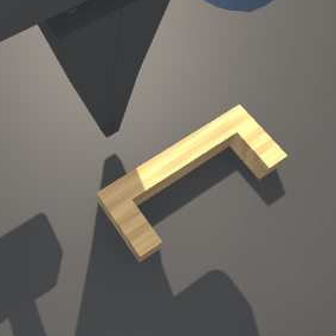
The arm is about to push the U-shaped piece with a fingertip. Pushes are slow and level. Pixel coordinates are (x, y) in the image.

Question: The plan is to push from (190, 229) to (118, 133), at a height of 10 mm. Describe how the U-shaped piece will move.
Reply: It slides, and turns clockwise by about 40° (seen from above).
